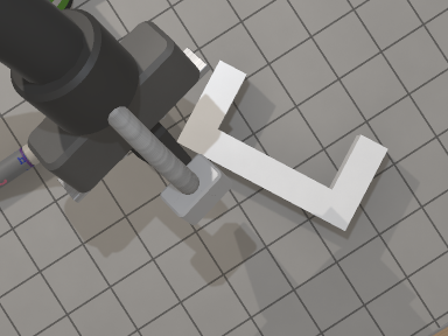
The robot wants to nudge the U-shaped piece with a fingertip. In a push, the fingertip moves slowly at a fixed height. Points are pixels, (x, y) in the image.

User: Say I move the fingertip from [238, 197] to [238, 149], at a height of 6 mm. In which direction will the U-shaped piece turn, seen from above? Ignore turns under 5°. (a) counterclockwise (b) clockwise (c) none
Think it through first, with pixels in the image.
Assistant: In the image, it goes mostly up.
The center of mass is at [275, 156].
The push's line passes left of the center of mass.
Pushing up, left of the center of mass, turns it clockwise.
Answer: b
